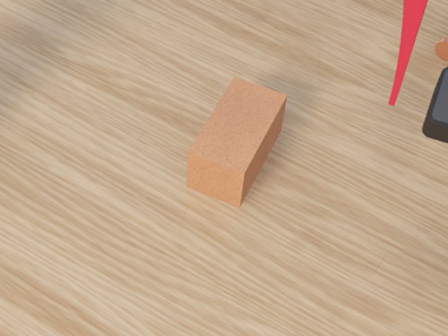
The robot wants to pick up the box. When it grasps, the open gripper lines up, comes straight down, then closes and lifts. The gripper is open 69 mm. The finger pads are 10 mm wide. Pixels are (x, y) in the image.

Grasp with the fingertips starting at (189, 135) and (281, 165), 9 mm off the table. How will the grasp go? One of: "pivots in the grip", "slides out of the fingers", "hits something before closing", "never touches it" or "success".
success
